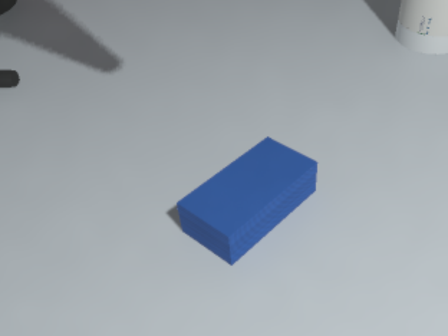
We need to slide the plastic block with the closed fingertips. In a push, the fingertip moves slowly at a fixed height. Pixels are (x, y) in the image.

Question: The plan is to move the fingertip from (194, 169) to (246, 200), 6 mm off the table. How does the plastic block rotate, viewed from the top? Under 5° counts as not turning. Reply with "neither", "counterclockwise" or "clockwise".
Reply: neither
